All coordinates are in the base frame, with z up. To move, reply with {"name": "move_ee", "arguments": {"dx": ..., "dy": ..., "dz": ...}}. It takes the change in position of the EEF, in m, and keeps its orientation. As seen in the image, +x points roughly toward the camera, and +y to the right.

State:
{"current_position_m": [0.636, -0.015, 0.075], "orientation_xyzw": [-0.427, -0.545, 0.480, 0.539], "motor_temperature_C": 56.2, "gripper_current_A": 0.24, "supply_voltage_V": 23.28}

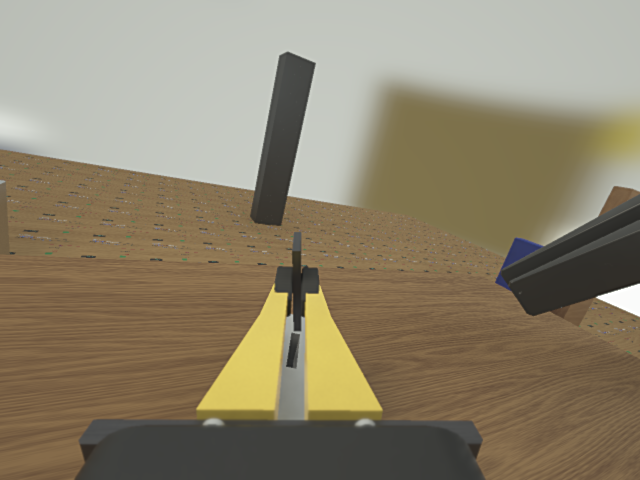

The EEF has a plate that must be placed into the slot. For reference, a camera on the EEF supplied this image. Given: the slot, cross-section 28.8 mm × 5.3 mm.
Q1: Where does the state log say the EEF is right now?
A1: [0.636, -0.015, 0.075]
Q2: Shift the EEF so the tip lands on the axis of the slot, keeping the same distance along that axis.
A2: {"name": "move_ee", "arguments": {"dx": 0.013, "dy": 0.001, "dz": 0.000}}
